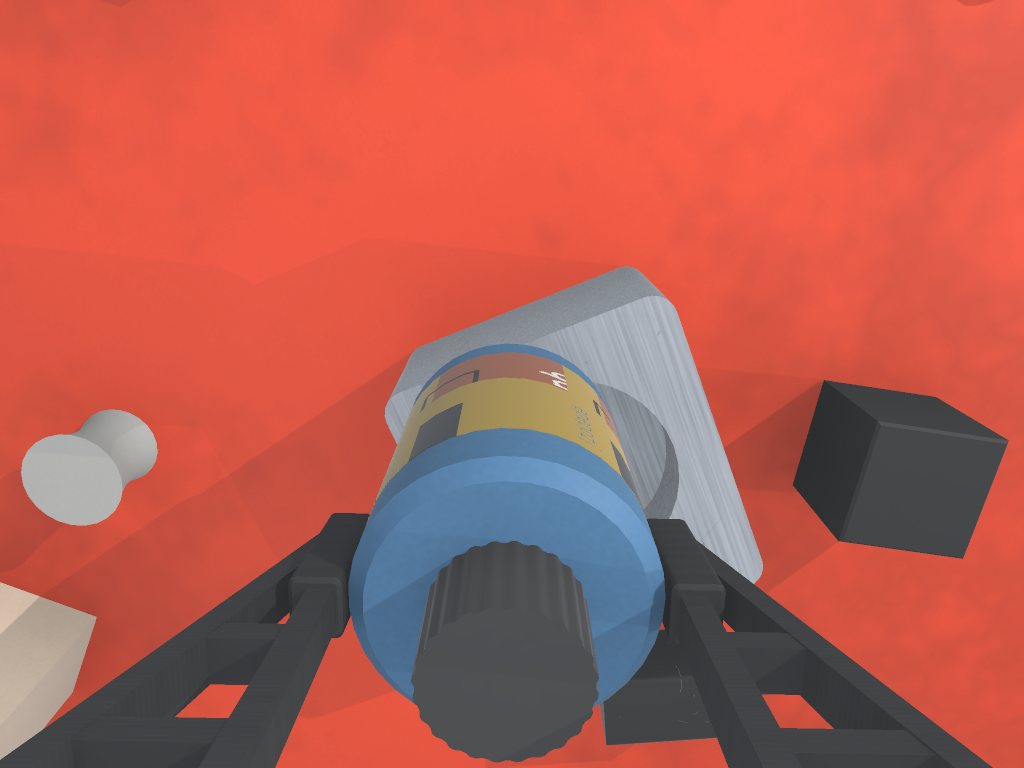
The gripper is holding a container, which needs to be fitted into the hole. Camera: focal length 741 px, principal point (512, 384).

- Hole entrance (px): (570, 483)
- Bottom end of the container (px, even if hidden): (509, 439)
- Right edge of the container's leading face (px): (600, 432)
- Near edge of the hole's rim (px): (563, 380)
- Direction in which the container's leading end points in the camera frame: [0.00, -0.31, 0.95]
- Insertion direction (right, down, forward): [0.00, -0.31, 0.95]
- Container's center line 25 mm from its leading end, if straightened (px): (508, 505)
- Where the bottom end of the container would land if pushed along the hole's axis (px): (509, 428)

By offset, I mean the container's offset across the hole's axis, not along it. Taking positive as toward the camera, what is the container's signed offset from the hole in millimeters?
+11.9 mm

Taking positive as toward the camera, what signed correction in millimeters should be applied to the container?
-11.9 mm
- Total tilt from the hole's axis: 0°
